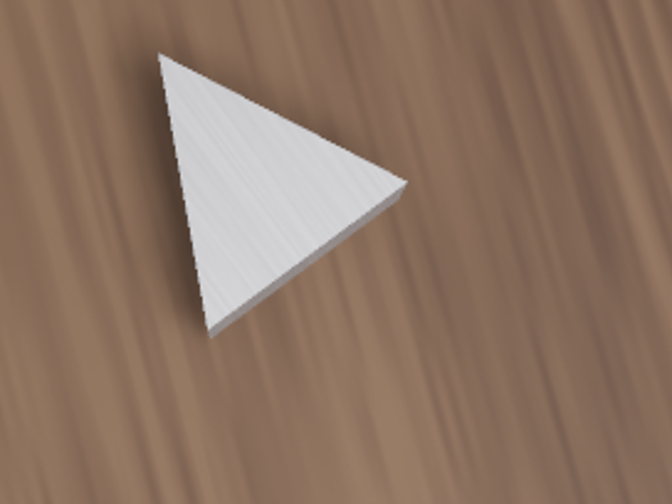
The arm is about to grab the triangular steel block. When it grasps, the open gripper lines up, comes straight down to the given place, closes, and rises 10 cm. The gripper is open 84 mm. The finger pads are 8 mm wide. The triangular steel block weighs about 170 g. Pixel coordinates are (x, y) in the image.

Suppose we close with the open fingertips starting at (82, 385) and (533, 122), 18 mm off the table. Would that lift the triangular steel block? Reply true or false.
true
